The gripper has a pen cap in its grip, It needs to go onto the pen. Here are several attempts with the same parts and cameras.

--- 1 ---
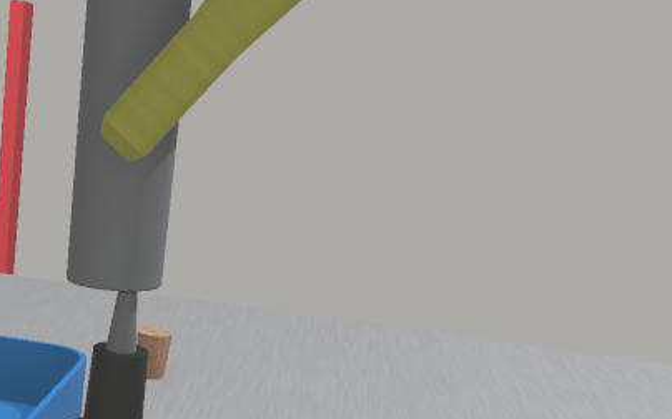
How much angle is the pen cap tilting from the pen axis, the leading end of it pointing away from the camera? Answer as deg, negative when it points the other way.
-2
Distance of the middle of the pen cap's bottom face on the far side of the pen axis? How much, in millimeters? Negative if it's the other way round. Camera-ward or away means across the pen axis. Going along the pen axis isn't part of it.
+0.1
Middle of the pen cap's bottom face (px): [113, 282]

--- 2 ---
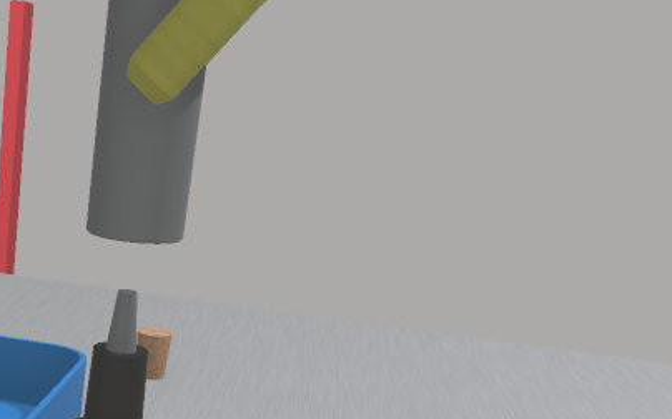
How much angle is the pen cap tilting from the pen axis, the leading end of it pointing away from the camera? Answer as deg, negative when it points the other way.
0
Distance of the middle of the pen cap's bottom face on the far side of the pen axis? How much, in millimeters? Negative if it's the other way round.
0.0
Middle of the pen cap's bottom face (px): [134, 235]

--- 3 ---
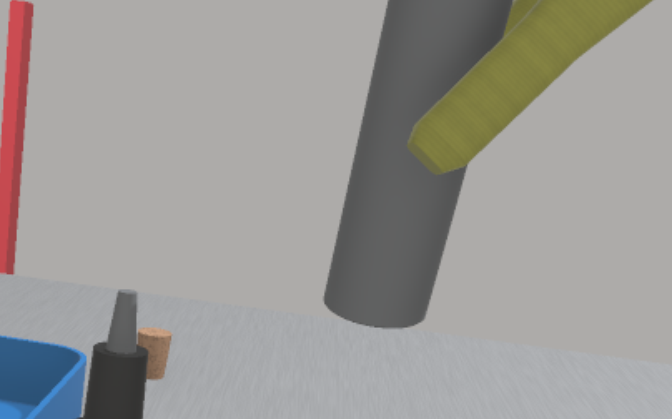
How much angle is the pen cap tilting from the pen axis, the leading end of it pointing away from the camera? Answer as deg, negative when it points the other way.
+10
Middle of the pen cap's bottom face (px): [373, 308]

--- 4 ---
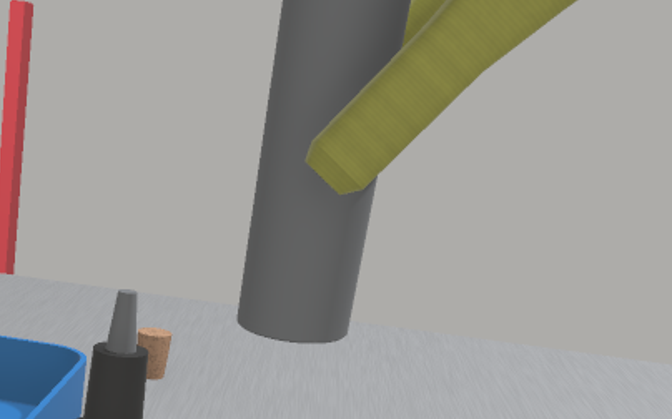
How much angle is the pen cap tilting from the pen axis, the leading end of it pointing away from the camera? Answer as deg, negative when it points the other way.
+2
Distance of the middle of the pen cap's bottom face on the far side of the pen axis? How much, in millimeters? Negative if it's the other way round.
-15.0
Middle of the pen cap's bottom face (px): [291, 327]

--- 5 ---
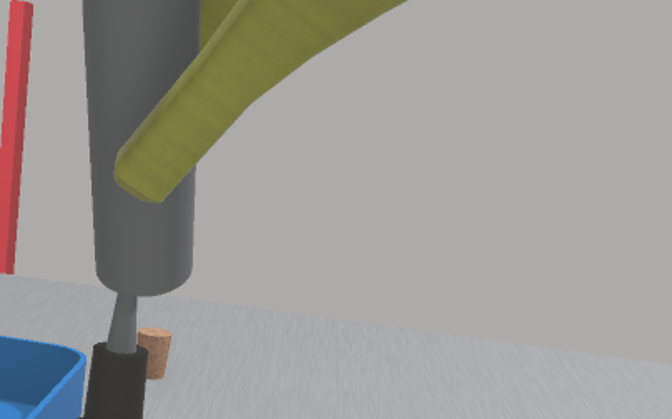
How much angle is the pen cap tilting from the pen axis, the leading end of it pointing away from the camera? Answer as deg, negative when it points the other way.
+25
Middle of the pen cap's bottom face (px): [143, 268]

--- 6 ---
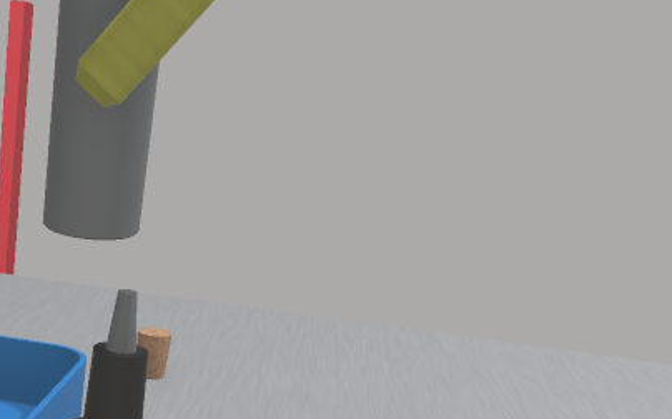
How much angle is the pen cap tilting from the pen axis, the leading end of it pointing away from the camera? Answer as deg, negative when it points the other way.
+6
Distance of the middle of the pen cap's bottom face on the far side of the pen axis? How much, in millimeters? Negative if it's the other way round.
+0.6
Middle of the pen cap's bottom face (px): [90, 227]
